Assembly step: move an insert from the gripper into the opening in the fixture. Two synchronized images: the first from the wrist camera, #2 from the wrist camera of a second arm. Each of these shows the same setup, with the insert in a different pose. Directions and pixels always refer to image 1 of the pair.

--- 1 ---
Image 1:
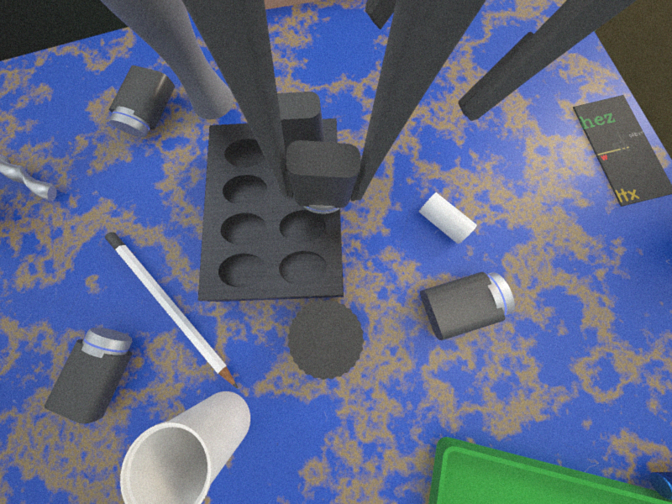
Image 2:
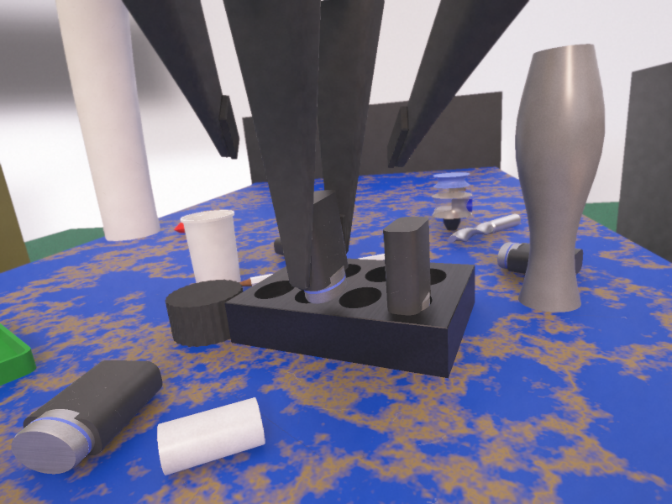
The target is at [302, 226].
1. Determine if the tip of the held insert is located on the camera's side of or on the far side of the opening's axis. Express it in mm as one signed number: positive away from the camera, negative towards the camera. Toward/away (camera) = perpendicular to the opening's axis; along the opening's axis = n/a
+9.5
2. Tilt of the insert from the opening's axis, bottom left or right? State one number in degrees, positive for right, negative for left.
-4.8
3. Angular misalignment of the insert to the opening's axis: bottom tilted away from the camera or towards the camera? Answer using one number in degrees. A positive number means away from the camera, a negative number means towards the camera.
+4.1
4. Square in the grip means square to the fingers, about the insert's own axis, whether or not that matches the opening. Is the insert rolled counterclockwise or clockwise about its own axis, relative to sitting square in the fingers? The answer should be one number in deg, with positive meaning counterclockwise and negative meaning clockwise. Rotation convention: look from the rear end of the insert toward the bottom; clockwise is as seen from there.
0.0

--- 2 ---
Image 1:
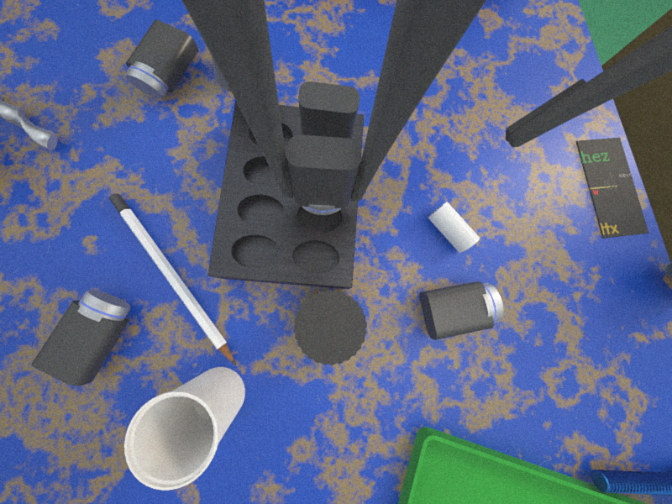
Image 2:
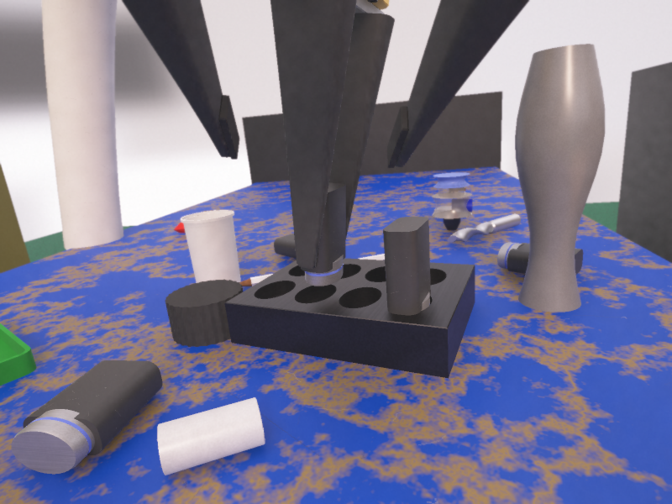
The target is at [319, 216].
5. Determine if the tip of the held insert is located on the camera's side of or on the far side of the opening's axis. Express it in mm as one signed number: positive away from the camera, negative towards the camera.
+6.5
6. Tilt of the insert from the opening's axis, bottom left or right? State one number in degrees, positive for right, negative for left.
-0.3
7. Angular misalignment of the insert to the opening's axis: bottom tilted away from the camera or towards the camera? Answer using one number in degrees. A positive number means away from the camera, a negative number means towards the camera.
-5.2
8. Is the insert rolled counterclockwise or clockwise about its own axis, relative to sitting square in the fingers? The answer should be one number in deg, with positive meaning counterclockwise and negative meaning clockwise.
0.0
